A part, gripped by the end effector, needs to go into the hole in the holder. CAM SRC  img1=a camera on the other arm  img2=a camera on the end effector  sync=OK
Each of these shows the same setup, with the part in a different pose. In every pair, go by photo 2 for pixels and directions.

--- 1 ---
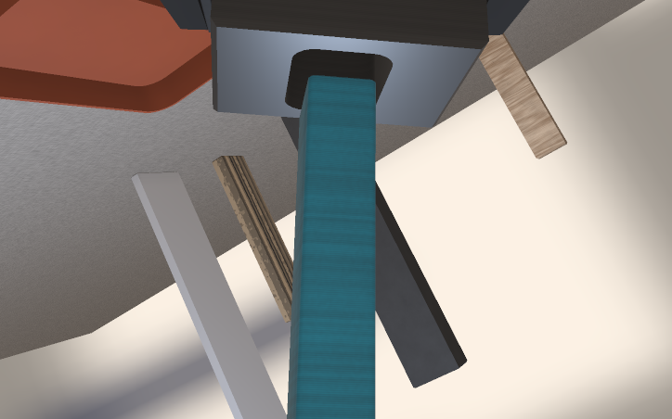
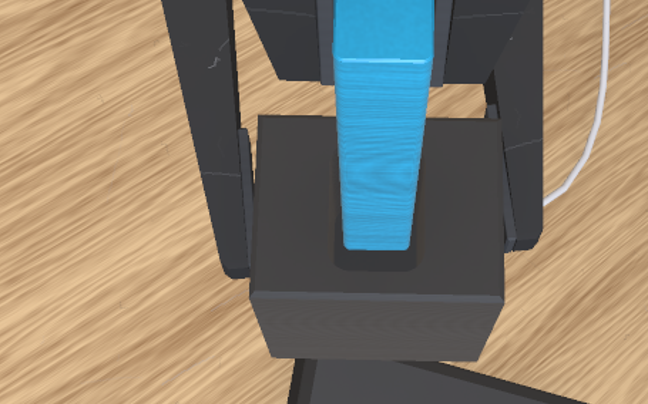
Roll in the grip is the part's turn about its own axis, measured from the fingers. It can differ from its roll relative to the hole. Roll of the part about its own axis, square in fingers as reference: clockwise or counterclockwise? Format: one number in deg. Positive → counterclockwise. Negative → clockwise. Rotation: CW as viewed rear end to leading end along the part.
0
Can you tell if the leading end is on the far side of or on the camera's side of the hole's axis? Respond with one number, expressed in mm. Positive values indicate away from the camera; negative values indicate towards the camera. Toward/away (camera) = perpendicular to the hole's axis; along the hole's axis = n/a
0.0
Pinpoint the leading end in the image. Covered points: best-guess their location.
(377,200)
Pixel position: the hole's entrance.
(377,205)
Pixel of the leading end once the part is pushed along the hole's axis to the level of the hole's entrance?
(377,205)
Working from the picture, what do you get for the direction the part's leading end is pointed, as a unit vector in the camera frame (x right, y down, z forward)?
[0.01, 0.30, 0.95]
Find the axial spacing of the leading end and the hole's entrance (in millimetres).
3.5 mm

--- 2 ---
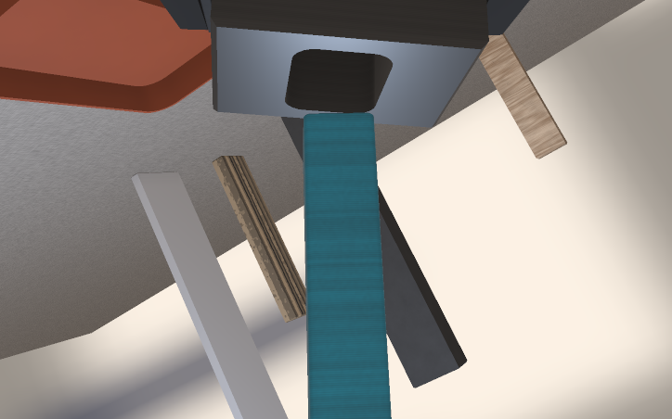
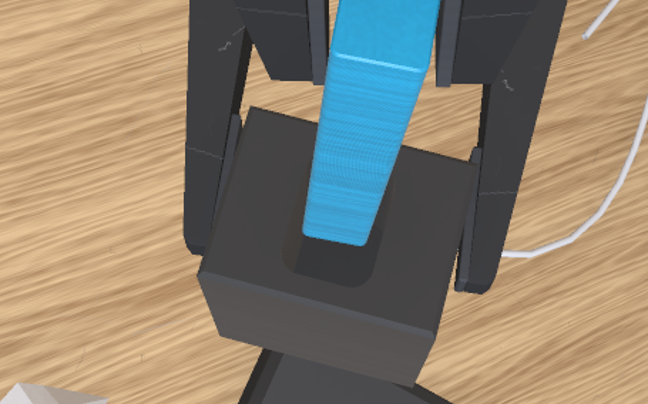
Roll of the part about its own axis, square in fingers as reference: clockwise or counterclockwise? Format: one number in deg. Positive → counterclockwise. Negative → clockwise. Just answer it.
-9
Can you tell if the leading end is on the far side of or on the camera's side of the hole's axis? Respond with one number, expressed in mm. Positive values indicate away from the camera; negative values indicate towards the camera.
1.9
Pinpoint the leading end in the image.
(342,191)
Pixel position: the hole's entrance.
(338,218)
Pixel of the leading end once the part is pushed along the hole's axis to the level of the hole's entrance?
(341,209)
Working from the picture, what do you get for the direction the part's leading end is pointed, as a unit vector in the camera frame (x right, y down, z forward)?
[-0.08, 0.28, 0.96]
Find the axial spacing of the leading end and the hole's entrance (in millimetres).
11.5 mm

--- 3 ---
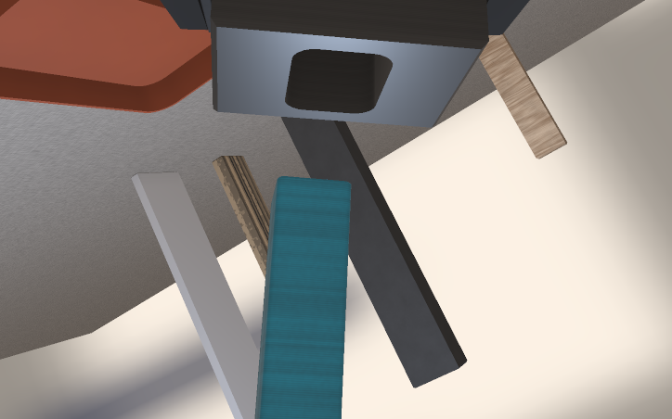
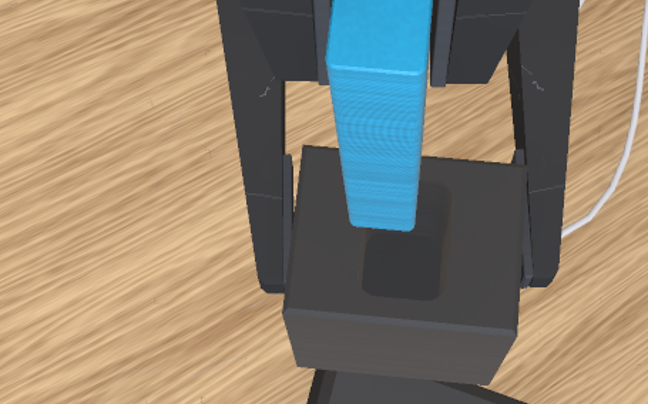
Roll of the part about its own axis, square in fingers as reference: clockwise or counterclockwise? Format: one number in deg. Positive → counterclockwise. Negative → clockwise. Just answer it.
-5
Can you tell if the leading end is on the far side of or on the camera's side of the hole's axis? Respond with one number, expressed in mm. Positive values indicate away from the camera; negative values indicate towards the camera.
4.2
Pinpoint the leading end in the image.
(386,178)
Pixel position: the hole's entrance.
(406,237)
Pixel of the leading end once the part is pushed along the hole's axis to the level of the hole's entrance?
(384,216)
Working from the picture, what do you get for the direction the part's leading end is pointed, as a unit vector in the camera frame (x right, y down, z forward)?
[0.04, 0.24, 0.97]
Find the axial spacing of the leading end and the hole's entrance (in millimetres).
24.3 mm

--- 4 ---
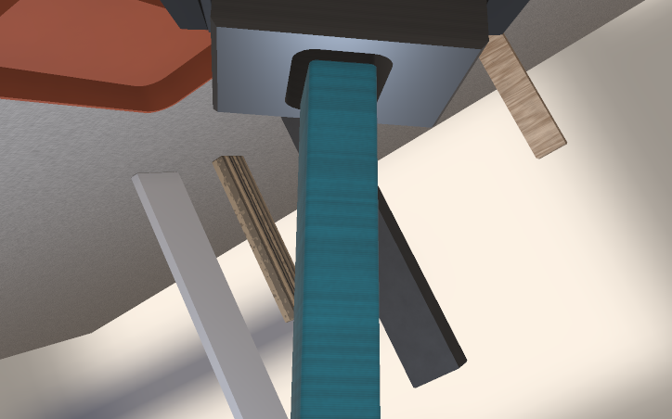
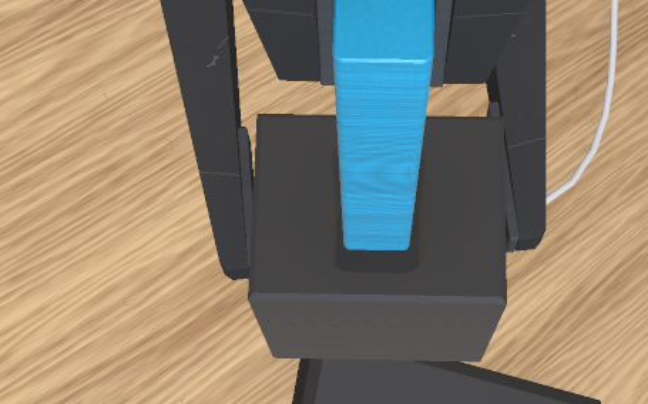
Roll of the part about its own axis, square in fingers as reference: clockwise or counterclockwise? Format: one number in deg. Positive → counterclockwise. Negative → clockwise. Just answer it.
0
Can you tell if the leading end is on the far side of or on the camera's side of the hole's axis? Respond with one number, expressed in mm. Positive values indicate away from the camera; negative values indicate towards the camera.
0.9
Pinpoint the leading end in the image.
(377,200)
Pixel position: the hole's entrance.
(377,205)
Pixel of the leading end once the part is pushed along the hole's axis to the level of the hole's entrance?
(377,201)
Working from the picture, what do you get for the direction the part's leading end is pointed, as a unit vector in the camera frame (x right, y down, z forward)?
[0.01, 0.30, 0.95]
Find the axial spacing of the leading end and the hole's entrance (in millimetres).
0.8 mm
